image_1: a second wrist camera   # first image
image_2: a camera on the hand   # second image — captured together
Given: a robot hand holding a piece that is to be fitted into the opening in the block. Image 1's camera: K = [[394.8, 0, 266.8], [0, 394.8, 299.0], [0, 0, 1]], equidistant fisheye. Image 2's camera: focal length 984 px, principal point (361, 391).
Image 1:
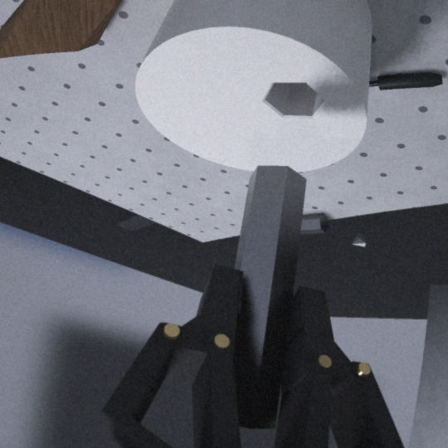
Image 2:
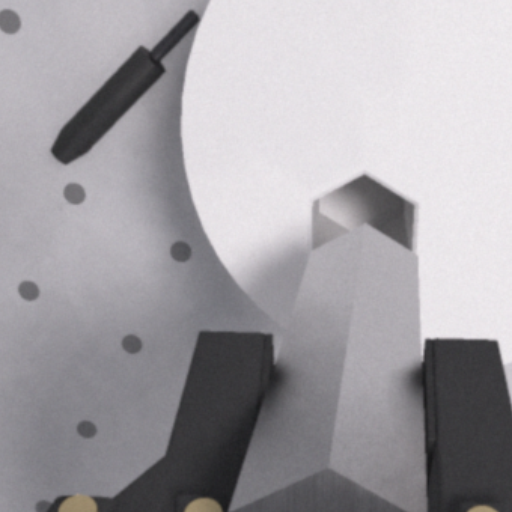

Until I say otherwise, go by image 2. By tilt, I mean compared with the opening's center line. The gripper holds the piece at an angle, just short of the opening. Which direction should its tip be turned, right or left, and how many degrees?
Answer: Left, 3 degrees
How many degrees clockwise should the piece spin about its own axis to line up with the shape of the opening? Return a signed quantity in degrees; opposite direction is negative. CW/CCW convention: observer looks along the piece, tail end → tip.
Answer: 0
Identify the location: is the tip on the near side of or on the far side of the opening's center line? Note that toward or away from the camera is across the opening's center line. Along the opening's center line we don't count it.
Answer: near side
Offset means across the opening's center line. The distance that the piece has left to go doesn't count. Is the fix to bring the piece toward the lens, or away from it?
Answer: Away from the lens, 1.2 mm.
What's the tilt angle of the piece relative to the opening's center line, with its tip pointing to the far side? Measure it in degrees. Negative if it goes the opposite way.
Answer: 0
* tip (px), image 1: (277, 178)
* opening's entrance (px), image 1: (293, 101)
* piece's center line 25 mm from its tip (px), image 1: (269, 234)
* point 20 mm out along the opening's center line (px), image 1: (287, 135)
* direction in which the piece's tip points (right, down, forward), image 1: [0.13, -0.98, 0.17]
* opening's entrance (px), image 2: (362, 233)
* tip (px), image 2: (363, 283)
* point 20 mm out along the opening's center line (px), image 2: (362, 257)
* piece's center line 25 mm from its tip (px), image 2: (357, 327)
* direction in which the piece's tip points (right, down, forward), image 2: [0.04, -0.41, 0.91]
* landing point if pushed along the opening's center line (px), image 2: (363, 228)
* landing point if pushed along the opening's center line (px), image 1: (292, 102)
